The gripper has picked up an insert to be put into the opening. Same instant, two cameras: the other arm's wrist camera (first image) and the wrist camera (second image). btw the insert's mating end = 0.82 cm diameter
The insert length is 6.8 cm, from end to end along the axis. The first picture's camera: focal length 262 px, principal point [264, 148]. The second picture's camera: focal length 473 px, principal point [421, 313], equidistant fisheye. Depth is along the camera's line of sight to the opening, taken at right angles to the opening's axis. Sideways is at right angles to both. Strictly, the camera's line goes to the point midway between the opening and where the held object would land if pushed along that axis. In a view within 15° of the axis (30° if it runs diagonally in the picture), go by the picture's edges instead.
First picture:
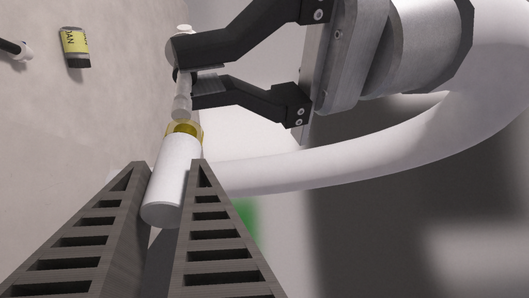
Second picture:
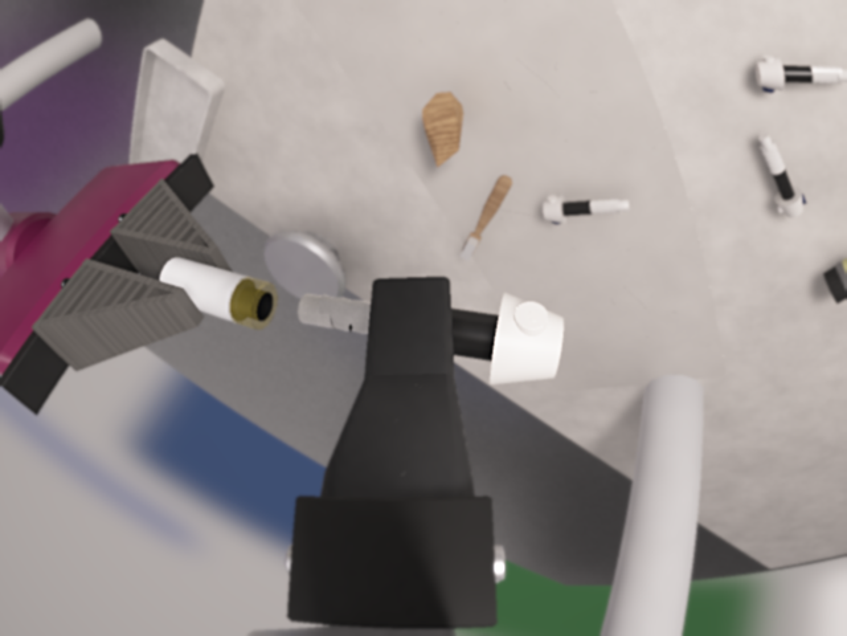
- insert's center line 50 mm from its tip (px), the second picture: [487, 336]
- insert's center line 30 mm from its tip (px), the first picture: [184, 76]
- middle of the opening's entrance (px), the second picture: [265, 306]
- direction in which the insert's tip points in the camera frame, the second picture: [-0.97, -0.14, 0.21]
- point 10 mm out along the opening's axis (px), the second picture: [295, 315]
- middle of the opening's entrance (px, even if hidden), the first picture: [185, 132]
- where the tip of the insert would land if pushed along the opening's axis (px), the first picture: [176, 133]
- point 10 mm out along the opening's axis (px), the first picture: [189, 116]

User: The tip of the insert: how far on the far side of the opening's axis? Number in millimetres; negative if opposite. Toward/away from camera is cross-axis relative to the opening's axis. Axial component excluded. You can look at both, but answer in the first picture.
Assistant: 1.8

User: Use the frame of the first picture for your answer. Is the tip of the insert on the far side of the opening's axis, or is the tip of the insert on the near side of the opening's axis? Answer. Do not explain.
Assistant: far side
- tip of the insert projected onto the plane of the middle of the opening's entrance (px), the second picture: [271, 298]
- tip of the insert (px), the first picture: [181, 116]

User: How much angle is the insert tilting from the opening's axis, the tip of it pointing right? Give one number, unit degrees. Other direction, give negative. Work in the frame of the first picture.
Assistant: 6.2

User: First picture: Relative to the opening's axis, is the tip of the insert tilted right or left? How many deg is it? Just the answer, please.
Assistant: right, 6.2°
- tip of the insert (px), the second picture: [304, 308]
